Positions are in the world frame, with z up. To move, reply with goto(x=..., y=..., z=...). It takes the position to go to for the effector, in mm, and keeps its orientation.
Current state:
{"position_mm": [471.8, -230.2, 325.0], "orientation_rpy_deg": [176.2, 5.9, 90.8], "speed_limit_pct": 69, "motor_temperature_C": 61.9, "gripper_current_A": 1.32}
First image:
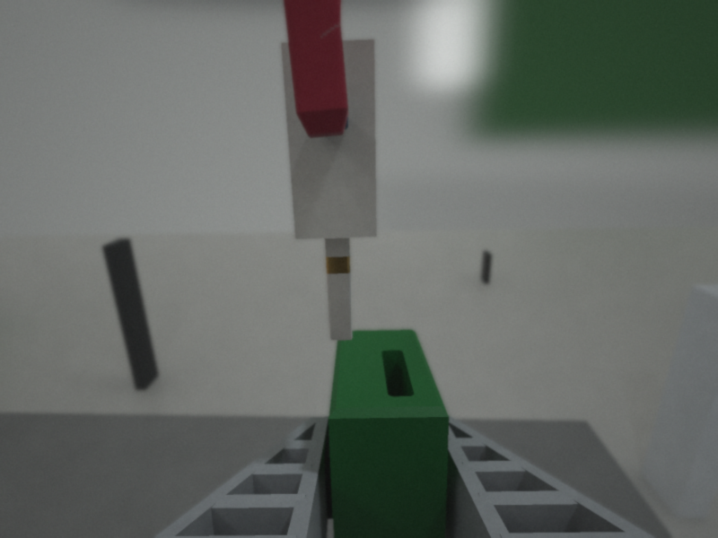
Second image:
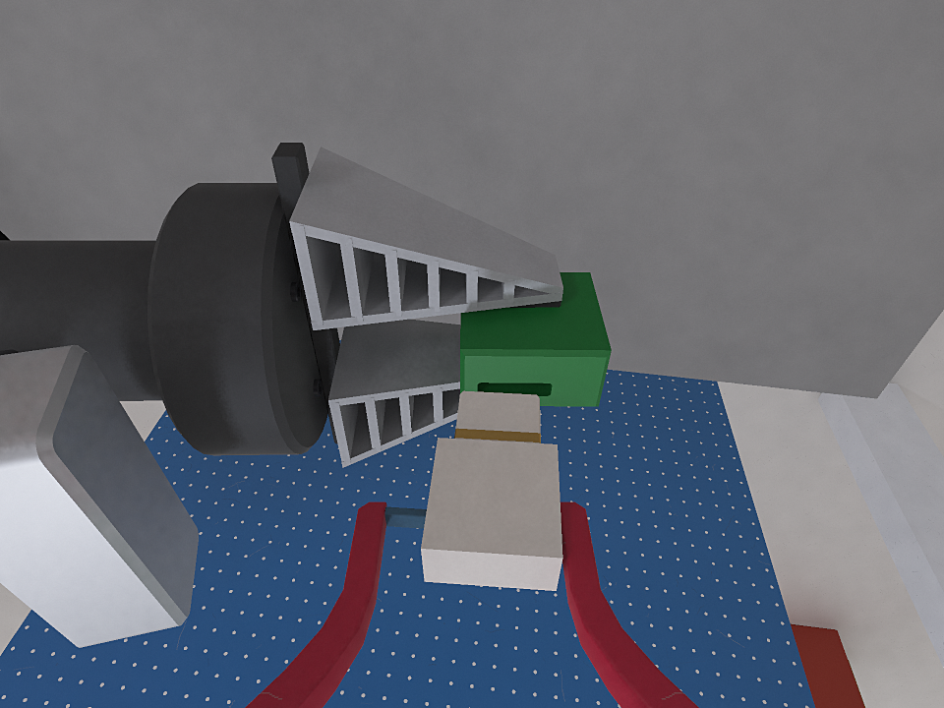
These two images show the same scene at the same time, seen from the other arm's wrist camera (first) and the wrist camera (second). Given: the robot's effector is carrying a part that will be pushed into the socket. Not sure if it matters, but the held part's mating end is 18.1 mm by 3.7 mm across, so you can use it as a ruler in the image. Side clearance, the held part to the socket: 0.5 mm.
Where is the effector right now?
[471.8, -230.2, 325.0]
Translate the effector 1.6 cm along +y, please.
goto(x=471.8, y=-214.2, z=325.0)
